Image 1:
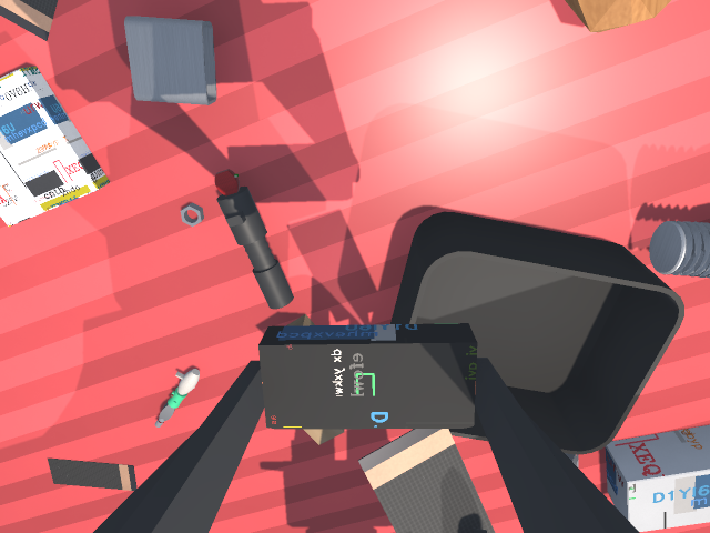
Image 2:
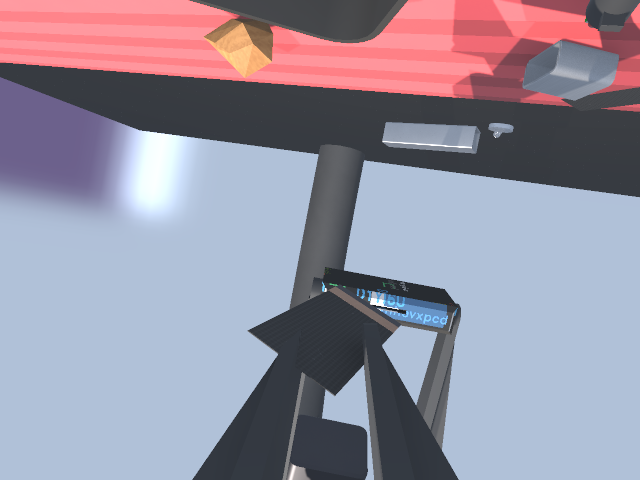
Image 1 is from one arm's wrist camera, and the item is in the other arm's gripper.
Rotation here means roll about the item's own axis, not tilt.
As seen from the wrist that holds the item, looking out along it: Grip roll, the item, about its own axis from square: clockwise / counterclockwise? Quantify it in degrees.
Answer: Clockwise, 28.6°
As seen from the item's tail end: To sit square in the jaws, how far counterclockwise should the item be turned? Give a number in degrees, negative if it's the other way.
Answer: 28.6
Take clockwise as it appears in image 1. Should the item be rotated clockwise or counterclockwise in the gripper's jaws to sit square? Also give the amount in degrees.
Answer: Clockwise, 28.6°
